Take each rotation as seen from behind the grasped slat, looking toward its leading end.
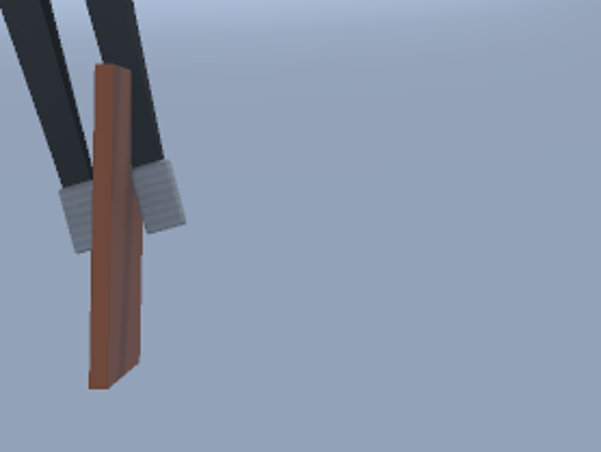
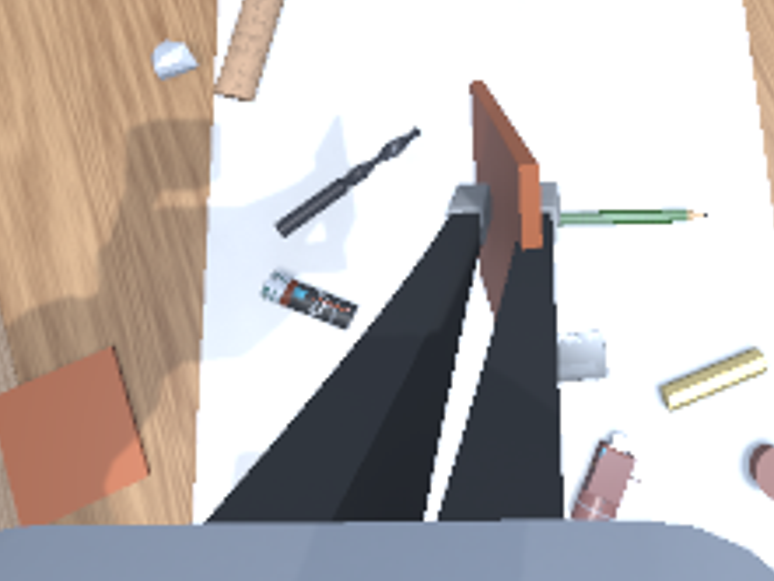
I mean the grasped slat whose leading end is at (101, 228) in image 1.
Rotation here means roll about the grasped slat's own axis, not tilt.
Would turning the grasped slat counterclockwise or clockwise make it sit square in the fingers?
Clockwise
